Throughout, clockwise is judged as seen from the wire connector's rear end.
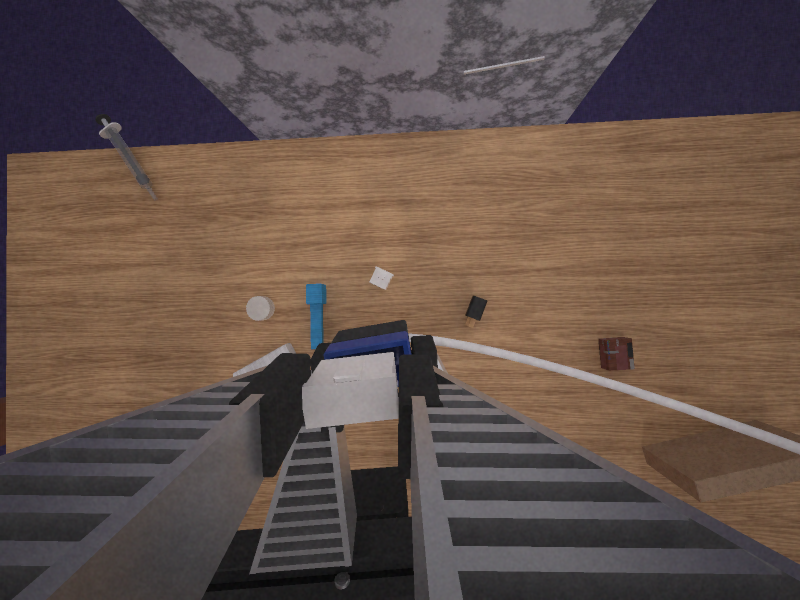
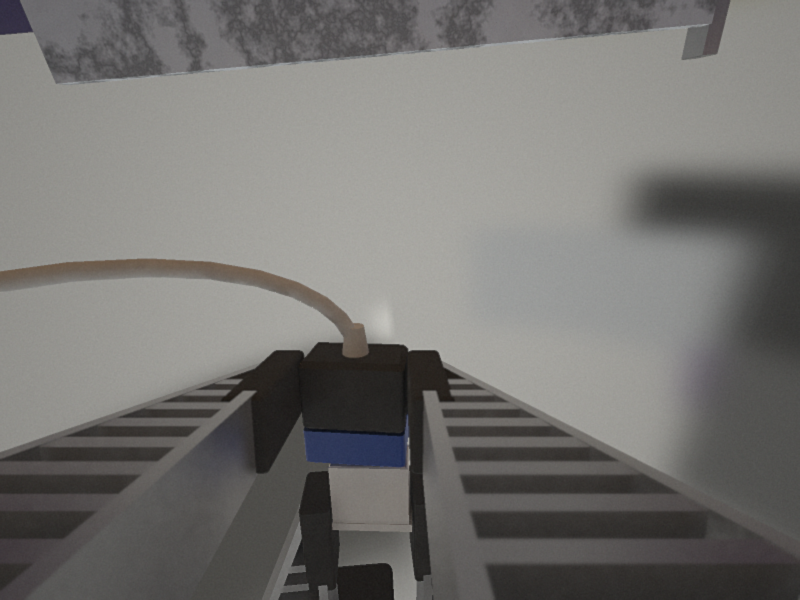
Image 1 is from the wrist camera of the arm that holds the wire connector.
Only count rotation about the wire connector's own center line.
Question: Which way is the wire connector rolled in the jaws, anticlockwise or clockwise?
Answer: anticlockwise

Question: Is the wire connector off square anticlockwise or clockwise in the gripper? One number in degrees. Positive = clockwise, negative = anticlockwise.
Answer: -8
